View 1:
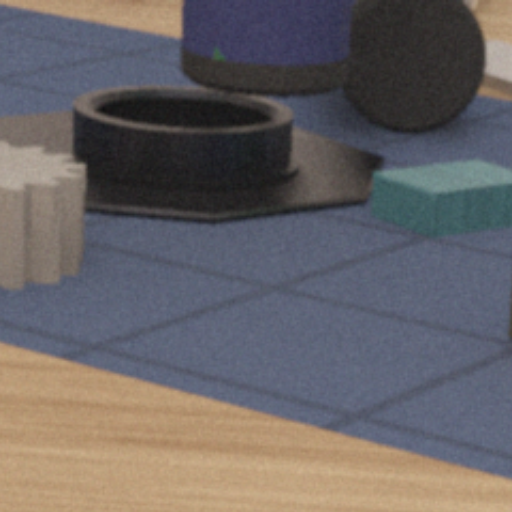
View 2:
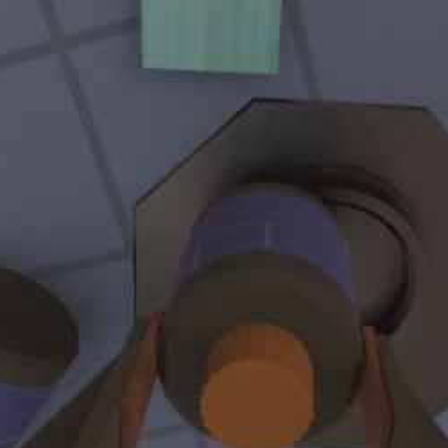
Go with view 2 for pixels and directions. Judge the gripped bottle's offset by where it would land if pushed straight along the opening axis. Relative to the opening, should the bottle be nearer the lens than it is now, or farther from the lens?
Farther
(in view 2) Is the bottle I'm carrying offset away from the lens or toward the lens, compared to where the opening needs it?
It's offset toward the lens.
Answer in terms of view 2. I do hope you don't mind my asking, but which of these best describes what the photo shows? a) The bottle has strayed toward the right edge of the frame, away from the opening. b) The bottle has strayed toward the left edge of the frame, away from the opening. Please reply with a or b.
b
